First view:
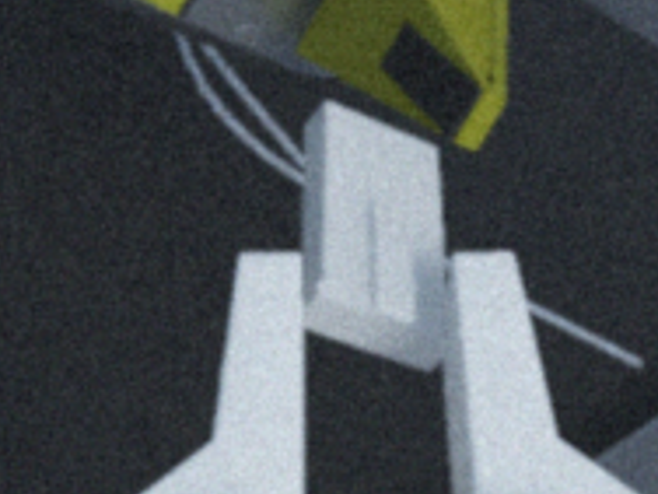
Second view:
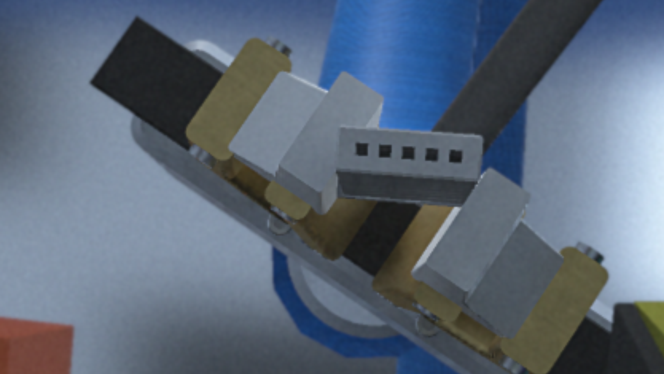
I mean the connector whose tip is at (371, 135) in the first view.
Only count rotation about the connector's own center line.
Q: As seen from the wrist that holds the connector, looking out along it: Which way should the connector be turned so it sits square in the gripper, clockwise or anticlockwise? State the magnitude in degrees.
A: anticlockwise, 29 degrees
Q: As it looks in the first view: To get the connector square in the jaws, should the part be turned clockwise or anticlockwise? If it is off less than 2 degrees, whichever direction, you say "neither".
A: anticlockwise
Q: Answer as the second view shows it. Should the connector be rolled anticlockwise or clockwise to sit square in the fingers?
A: clockwise
